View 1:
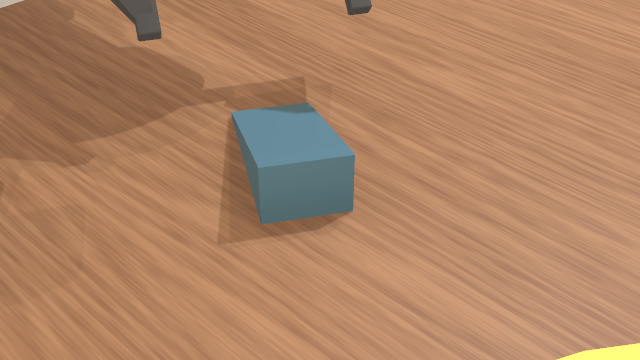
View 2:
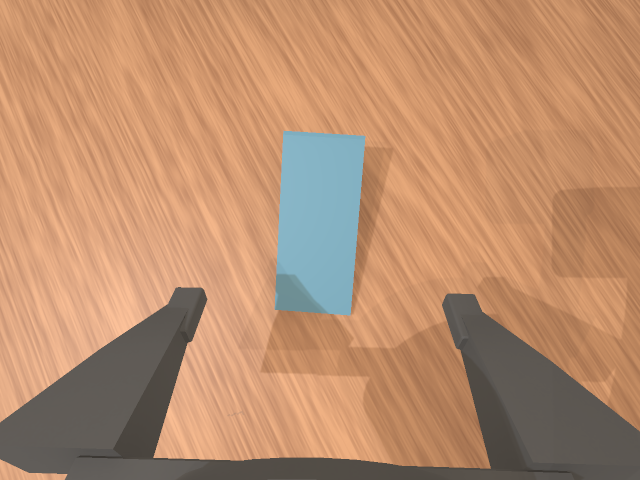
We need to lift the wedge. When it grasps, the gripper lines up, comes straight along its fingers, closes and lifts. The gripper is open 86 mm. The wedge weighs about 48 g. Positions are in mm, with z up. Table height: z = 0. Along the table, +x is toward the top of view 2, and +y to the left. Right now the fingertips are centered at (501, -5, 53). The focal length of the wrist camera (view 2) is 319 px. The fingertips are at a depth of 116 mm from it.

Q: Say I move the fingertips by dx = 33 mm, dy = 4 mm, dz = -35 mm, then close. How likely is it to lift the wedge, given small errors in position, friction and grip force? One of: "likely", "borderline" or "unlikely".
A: borderline

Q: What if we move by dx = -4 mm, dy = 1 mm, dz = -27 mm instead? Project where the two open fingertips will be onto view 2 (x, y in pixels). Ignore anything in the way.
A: (226, 302) and (420, 307)

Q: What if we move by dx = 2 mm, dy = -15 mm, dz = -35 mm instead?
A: (264, 290) and (447, 294)

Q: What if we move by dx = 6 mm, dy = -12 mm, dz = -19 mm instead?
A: (252, 278) and (455, 282)

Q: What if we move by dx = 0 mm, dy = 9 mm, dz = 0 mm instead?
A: (182, 293) and (419, 299)
